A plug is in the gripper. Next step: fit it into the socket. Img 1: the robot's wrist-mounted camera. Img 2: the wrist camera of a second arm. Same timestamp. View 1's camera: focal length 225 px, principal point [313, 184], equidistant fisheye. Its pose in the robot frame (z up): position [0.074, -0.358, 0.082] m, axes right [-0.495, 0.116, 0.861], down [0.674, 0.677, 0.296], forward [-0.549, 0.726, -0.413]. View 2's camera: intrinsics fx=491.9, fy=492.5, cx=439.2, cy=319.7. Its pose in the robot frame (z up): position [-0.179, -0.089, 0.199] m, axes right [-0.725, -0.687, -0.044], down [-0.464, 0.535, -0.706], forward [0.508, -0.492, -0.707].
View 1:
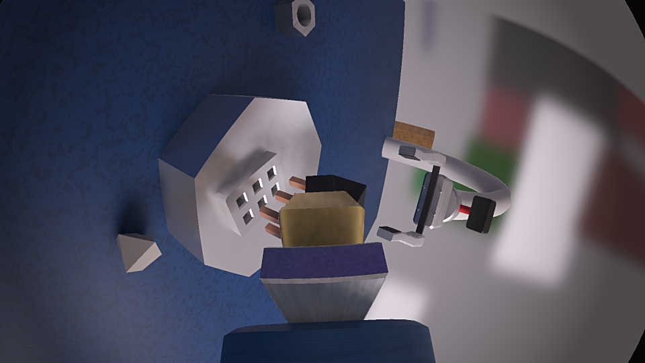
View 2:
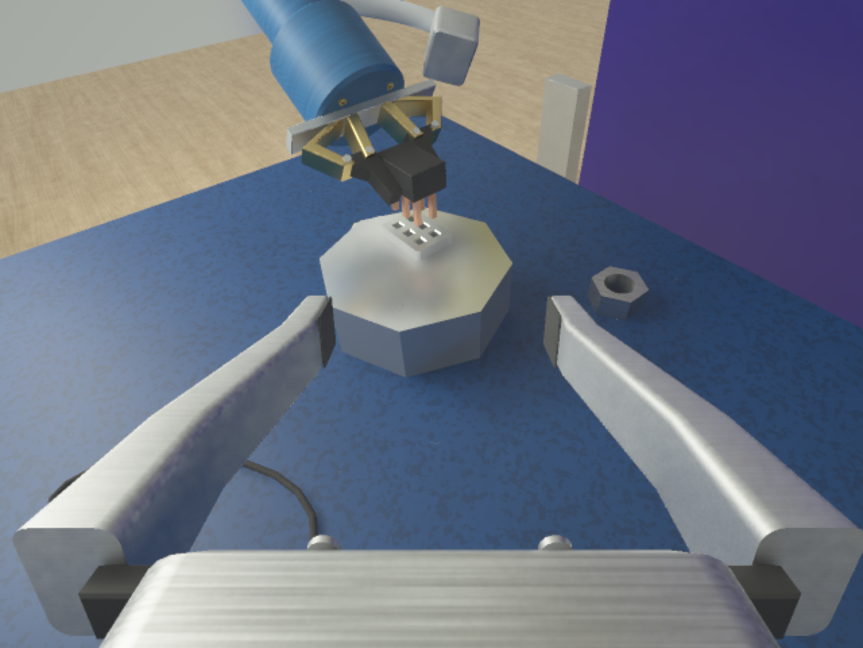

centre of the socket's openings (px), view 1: [260, 194]
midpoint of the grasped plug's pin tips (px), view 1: [279, 203]
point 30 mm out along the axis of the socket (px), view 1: [307, 215]
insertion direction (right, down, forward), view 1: [-0.86, -0.30, 0.41]
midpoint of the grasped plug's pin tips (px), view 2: [414, 212]
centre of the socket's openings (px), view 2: [416, 229]
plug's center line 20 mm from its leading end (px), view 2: [411, 184]
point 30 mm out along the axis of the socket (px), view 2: [412, 188]
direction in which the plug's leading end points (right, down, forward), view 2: [0.04, 0.70, 0.71]
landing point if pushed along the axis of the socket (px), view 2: [415, 229]
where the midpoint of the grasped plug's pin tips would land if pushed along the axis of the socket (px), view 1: [260, 195]
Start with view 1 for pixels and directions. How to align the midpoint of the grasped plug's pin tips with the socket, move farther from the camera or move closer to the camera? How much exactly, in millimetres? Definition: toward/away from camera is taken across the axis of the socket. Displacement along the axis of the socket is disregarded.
0 mm
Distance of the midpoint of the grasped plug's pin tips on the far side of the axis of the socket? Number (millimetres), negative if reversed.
0
